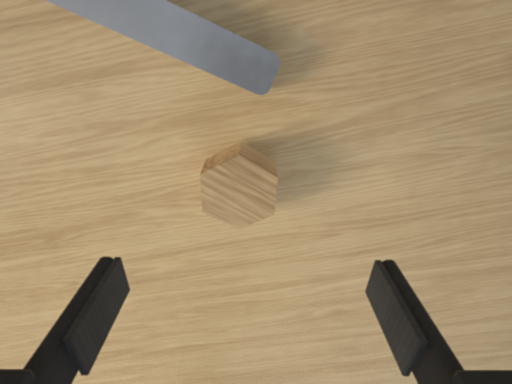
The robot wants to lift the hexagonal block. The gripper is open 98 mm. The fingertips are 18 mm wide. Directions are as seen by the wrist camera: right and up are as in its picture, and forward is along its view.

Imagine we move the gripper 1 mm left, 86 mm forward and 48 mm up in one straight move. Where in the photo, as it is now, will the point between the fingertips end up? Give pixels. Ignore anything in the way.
[250, 171]

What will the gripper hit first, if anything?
The table

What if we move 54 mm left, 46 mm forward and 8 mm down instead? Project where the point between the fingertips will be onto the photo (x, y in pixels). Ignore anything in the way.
[156, 264]

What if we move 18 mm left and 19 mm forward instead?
[211, 262]

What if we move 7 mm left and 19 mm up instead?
[232, 226]

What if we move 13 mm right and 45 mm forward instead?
[273, 250]

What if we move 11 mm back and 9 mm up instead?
[248, 259]

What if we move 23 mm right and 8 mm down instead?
[305, 294]

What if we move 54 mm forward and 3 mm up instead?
[251, 242]

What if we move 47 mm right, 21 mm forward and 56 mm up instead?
[348, 143]
